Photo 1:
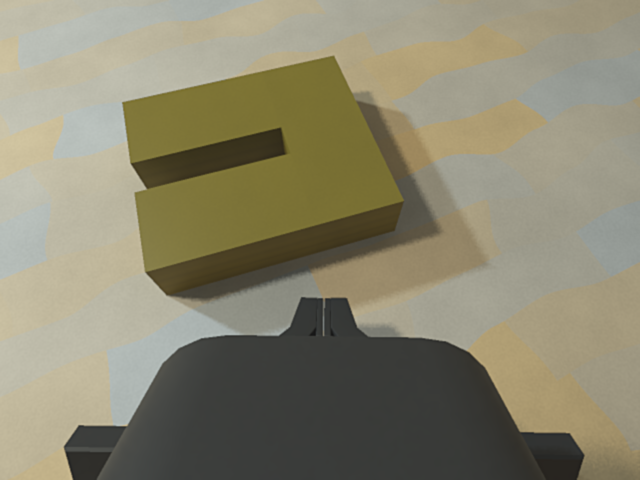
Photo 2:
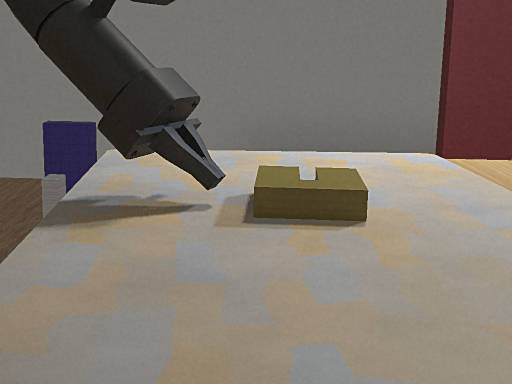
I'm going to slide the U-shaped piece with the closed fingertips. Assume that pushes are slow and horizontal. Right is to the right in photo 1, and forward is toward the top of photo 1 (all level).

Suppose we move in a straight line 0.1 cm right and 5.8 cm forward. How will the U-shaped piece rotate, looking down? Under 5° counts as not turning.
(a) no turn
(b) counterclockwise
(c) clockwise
b

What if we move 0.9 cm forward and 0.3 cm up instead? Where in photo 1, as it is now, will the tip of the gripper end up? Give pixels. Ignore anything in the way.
[323, 283]
